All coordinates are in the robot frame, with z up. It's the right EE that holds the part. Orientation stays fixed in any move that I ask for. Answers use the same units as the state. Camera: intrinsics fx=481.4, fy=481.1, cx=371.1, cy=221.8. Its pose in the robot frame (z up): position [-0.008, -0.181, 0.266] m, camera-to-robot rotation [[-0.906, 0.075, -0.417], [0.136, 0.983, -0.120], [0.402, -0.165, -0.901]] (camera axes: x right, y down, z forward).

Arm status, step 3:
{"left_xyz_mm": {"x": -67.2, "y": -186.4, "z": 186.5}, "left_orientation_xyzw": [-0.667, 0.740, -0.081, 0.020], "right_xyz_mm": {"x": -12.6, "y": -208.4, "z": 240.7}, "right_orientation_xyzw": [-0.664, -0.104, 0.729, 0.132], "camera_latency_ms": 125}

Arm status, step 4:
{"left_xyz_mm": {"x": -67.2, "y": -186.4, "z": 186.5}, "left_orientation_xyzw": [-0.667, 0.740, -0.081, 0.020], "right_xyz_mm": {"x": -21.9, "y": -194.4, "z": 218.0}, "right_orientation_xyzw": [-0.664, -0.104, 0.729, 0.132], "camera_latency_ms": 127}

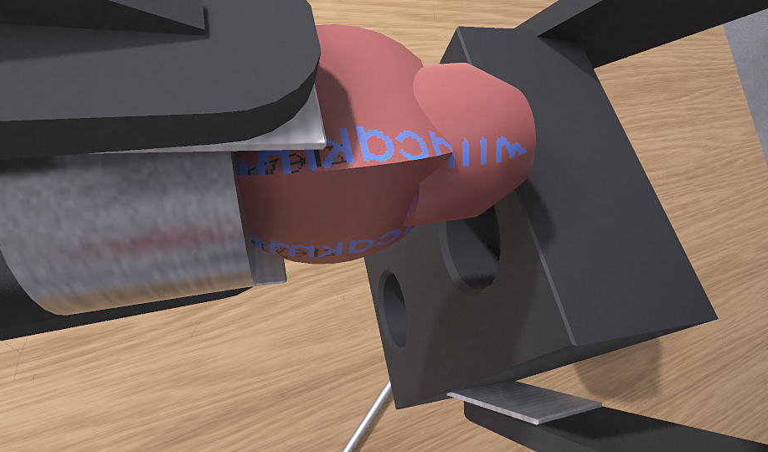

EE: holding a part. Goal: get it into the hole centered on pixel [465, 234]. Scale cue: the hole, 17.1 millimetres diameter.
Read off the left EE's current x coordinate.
-67.2

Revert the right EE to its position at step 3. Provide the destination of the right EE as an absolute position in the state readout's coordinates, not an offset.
{"x": -12.6, "y": -208.4, "z": 240.7}

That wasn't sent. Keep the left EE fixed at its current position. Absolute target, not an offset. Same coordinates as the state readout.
{"x": -67.2, "y": -186.4, "z": 186.5}
